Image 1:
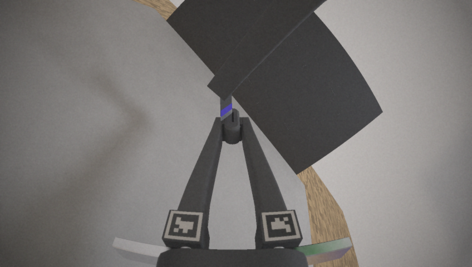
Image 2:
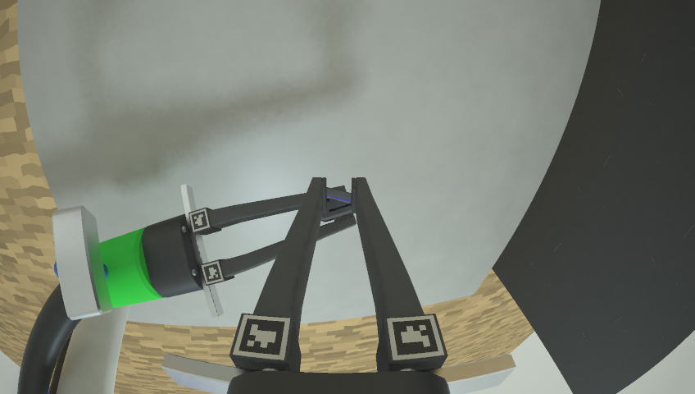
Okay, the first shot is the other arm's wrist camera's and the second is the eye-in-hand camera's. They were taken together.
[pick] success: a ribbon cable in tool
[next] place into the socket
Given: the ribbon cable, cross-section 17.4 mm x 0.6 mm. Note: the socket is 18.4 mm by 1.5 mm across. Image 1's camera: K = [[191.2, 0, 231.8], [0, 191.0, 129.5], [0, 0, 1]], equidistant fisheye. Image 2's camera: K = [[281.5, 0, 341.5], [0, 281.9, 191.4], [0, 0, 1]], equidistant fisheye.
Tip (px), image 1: (226, 116)
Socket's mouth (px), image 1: (232, 116)
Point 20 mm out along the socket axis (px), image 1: (232, 95)
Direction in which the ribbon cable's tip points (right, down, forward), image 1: [0.00, 0.84, 0.54]
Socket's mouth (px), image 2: (341, 207)
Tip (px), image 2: (338, 200)
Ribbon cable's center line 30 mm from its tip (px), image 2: (338, 192)
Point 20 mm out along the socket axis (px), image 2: (341, 203)
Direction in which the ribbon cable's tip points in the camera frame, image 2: [-0.01, 0.18, 0.98]
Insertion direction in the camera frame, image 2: [-0.01, 0.18, 0.98]
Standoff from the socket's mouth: 0.1 mm
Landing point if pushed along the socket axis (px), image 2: (338, 200)
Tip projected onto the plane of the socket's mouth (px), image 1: (226, 116)
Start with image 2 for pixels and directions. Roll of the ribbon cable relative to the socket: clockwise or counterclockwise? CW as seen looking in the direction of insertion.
Clockwise
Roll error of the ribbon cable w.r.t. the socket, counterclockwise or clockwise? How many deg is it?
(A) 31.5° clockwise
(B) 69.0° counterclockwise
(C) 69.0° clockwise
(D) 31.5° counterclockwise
A
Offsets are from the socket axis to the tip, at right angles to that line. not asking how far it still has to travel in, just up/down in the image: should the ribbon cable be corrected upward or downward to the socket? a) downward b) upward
a
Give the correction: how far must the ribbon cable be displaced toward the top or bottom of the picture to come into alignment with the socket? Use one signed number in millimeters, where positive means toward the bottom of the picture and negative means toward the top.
+5.2 mm
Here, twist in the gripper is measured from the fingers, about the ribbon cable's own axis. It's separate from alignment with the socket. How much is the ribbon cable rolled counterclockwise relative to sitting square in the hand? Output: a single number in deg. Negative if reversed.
-13.8
